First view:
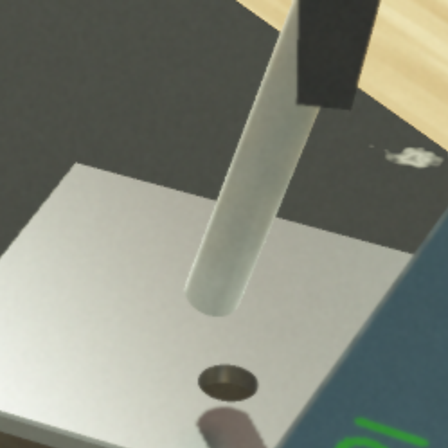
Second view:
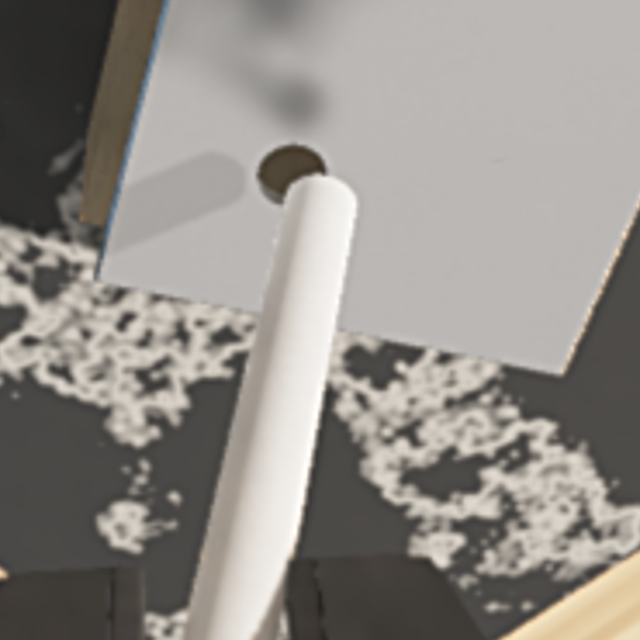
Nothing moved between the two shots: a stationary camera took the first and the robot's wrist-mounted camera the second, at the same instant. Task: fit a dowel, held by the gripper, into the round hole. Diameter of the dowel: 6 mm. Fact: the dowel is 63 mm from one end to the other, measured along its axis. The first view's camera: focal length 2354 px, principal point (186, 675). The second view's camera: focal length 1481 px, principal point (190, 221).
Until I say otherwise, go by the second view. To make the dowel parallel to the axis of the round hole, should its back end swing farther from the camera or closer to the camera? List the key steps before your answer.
Tip at (322, 196)
30 mm back along its center line: (266, 462)
If it were straight, that would be at (364, 405)
The difference has a component of 51.1 px farther from the camera
At about 11.25 px/mm, that's 51.1 / 11.25 = 4.5 mm
Its back end leans asin(4.5 / 30) = 9° that way, so its tip points closer to the camera
Answer: Closer
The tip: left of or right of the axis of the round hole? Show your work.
Tip at (322, 196), round hole at (291, 175)
Gap along the axis ≈ 9.4 mm
Pushed straight in, it lands at (312, 148)
Its miss has a component of 25.0 px right
Scale that way ≈ 10.8 px/mm
Offset = 25.0 / 10.8 = 2.3 mm
Answer: Right
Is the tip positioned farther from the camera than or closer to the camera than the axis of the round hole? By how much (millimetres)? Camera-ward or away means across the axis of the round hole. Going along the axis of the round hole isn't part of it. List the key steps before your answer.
The second view: tip at (322, 196), round hole at (291, 175)
The first view: tip at (210, 298), round hole at (228, 383)
Let g be the gap along the axis, d the offset away from the second view's camera, and s the offset to the right in the second view
s ≈ 2.3 mm
In the second view it looks 2.2 mm out along the axis: 0.48 g + 0.88 d - 0.02 s = 2.2
In the first view it looks 8.6 mm out along the axis: 0.8 g + 0.1 d + 0.59 s = 8.6
Solving: g = 9.4 mm, d = -2.6 mm
Answer: Closer, 2.6 mm
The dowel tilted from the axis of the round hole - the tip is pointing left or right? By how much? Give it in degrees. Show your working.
Tip at (322, 196)
30 mm back along its center line: (266, 462)
If it were straight, that would be at (364, 405)
The difference has a component of 108.0 px left
At about 14.17 px/mm, that's 108.0 / 14.17 = 7.6 mm
Its back end leans asin(7.6 / 30) = 15° that way, so its tip points right
Answer: Right, 15 degrees
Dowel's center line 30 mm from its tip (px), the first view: (289, 98)
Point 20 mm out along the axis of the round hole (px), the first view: (245, 226)
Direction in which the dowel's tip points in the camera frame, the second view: [0.20, -0.65, 0.73]
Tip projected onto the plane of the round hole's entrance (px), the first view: (203, 369)
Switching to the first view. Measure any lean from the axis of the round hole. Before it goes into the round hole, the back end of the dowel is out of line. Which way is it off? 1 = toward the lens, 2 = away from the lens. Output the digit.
1
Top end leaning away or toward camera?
toward
